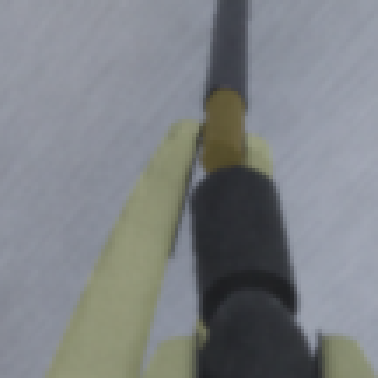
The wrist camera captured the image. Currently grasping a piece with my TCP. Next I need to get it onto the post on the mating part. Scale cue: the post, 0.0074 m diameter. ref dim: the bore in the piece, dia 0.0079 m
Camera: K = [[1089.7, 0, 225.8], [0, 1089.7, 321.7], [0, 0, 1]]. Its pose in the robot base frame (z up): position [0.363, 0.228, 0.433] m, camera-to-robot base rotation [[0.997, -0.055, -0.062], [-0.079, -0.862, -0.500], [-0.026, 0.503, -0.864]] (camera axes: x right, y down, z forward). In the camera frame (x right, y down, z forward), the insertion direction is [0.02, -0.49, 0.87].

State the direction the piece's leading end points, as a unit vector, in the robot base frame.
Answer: [-0.08, 0.24, -0.97]

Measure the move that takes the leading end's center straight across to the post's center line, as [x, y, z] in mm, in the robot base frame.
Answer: [-2.2, 1.7, 0.0]

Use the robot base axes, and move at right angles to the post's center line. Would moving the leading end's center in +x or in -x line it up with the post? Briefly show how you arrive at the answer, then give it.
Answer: Move right ≈ -2.4 mm, along [0.99, -0.13, 0.00]
Move away from the camera ≈ -1.4 mm, along [-0.13, -0.99, 0.01]
x: -2.4 × 0.99 + -1.4 × -0.13 = -2.2 mm
Final answer: -x

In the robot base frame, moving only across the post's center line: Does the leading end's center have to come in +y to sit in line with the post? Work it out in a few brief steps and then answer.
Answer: Move right ≈ -2.4 mm, along [0.99, -0.13, 0.00]
Move away from the camera ≈ -1.4 mm, along [-0.13, -0.99, 0.01]
y: -2.4 × -0.13 + -1.4 × -0.99 = 1.7 mm
Final answer: Yes

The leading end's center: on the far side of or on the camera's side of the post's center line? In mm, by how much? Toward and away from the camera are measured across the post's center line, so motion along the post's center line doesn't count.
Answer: Far side, 1.4 mm

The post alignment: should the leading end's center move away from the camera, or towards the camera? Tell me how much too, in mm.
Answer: Towards, 1.4 mm

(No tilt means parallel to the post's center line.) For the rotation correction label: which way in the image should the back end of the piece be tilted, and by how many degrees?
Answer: Left, 6°

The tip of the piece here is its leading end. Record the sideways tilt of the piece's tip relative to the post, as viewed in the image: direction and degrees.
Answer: Left, 6°

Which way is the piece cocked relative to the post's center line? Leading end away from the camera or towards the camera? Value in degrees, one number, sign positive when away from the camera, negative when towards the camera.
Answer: -14

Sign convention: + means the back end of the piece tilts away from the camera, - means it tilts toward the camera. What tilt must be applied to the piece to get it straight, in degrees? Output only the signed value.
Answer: -14
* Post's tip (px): [221, 161]
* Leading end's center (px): [234, 201]
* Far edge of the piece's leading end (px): [231, 237]
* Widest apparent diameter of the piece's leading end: 91 px
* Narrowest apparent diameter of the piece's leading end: 72 px
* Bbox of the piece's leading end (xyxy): [189, 163, 279, 237]
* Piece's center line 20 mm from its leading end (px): [246, 285]
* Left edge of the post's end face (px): [203, 160]
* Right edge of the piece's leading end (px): [279, 201]
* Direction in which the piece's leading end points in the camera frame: [-0.08, -0.69, 0.72]
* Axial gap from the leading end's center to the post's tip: 13.3 mm
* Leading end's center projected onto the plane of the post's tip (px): [235, 170]
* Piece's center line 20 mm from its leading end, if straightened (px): [232, 257]
